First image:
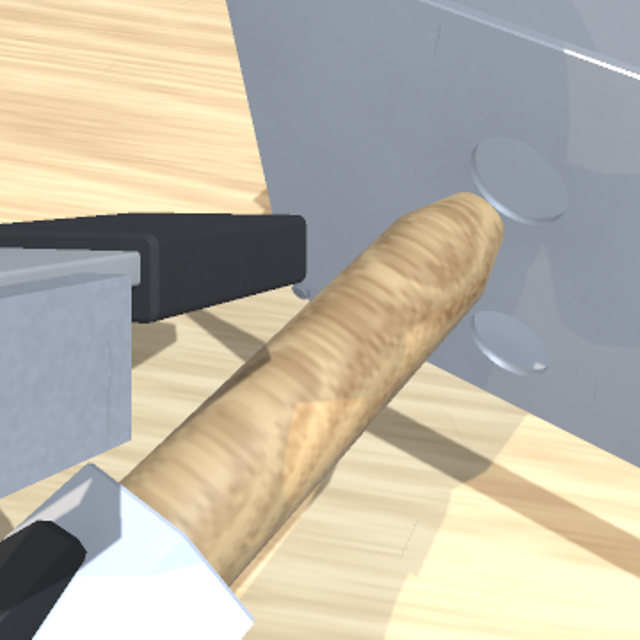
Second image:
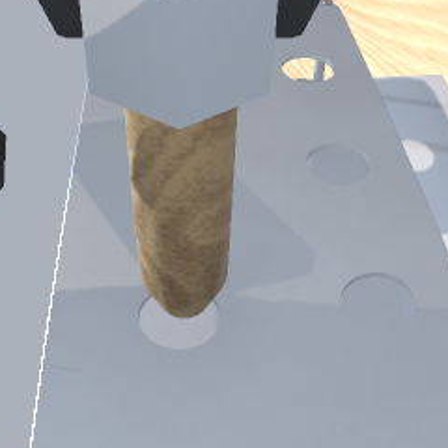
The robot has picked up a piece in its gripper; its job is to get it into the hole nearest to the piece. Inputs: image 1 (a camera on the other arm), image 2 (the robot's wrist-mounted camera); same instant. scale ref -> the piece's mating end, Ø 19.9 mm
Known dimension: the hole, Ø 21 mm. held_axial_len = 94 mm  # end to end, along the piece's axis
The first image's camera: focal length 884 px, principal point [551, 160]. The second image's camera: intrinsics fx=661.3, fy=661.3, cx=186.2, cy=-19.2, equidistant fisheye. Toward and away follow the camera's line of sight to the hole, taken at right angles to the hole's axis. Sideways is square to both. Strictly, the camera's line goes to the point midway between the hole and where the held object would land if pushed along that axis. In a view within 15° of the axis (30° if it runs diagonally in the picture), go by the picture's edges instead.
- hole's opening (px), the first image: [517, 182]
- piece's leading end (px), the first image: [477, 218]
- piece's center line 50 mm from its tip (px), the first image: [280, 424]
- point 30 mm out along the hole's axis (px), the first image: [430, 291]
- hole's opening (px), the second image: [179, 315]
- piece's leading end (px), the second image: [184, 297]
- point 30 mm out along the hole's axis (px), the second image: [178, 239]
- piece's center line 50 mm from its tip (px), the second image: [181, 154]
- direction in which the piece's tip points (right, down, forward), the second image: [0.01, 0.86, 0.50]
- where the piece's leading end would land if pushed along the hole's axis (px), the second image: [184, 322]
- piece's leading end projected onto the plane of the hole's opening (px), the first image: [506, 182]
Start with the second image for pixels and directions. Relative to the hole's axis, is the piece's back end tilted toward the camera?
yes
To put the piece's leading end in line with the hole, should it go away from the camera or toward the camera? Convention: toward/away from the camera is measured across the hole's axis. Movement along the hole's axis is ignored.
away
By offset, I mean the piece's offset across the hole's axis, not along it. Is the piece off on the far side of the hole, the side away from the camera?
No
